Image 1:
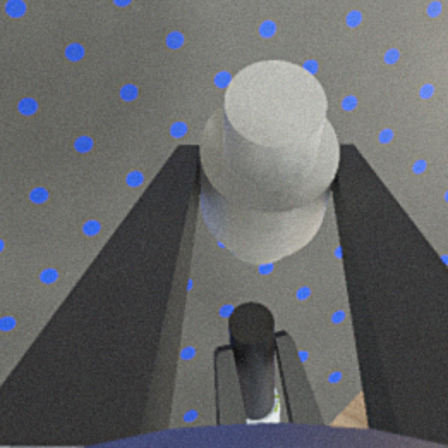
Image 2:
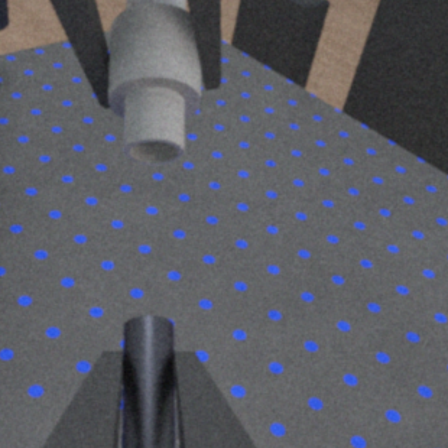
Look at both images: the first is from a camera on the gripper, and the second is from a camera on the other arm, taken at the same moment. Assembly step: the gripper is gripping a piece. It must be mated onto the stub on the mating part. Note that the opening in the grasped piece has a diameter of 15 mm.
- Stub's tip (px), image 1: [251, 322]
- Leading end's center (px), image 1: [258, 229]
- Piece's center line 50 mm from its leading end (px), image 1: [272, 128]
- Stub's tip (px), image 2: [148, 326]
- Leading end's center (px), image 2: [154, 152]
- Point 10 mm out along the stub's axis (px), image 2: [148, 294]
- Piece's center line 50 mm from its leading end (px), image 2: [155, 10]
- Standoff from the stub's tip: 55.9 mm
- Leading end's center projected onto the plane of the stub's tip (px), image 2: [154, 316]
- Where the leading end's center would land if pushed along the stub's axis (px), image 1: [261, 339]
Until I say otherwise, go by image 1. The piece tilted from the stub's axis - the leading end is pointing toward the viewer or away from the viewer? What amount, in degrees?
Away, 12°
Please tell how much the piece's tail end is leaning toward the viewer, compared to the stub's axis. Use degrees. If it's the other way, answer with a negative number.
12
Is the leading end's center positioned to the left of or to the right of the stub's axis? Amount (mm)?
Right, 3.1 mm
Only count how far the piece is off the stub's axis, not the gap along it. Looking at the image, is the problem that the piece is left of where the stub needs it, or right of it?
It's right of it.
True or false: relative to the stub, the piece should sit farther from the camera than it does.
True
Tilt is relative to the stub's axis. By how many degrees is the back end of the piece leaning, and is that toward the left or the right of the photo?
4°, toward the right.
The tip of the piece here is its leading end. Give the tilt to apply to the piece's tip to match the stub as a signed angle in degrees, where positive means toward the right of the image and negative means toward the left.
+4°
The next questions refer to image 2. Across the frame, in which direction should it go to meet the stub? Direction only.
left
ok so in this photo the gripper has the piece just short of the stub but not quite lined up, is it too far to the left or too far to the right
too far to the right
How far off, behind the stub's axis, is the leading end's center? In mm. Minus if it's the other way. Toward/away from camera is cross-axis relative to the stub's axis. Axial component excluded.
-6.1
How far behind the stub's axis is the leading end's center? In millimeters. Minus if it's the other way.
-6.1
